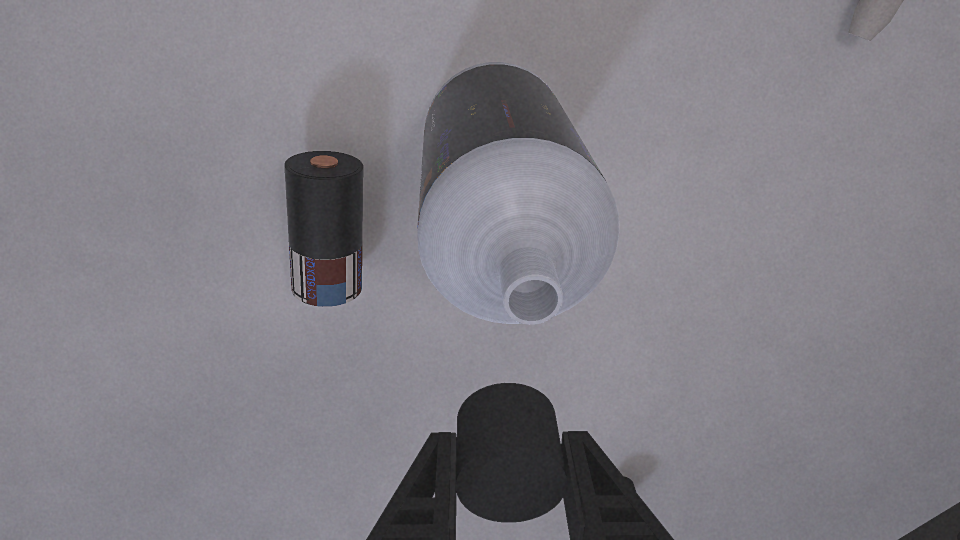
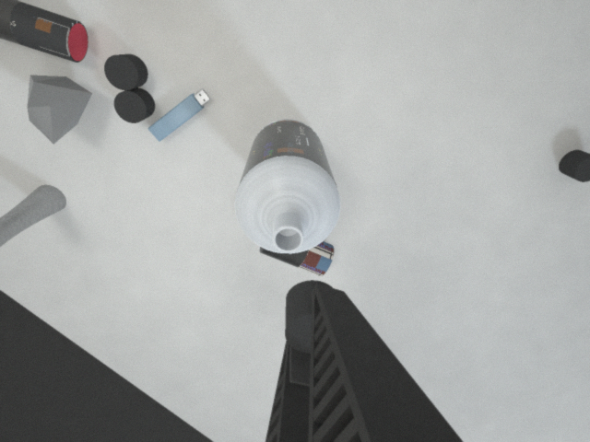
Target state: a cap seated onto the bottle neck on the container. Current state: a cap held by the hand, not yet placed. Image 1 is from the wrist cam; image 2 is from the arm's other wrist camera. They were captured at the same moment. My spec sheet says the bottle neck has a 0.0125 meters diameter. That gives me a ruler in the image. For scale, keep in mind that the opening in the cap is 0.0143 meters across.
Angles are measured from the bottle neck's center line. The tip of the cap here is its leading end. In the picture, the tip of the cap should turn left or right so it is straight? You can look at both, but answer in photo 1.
left
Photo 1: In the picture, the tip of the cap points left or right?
right
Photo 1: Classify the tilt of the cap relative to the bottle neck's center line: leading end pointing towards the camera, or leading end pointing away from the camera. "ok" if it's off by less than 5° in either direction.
ok
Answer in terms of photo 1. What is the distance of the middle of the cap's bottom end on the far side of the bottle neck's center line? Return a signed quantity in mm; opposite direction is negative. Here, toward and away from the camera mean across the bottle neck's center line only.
10
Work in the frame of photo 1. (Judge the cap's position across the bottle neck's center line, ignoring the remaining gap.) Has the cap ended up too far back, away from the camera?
Yes
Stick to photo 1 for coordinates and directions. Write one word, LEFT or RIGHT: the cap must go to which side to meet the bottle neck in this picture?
RIGHT
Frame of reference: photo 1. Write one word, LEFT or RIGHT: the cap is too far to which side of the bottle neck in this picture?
LEFT
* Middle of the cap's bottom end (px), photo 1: (506, 419)
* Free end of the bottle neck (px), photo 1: (533, 300)
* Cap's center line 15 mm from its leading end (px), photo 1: (511, 485)
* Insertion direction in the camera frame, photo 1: [-0.05, -0.51, 0.86]
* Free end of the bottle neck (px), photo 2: (288, 239)
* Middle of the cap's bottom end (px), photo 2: (311, 299)
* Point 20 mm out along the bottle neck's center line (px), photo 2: (288, 271)
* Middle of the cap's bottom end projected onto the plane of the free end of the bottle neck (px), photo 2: (307, 262)
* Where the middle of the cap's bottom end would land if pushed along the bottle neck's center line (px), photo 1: (496, 345)
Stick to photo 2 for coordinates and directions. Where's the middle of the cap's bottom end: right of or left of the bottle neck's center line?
Right
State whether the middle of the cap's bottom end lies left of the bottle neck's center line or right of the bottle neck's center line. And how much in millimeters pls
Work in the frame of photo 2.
Right, 7 mm
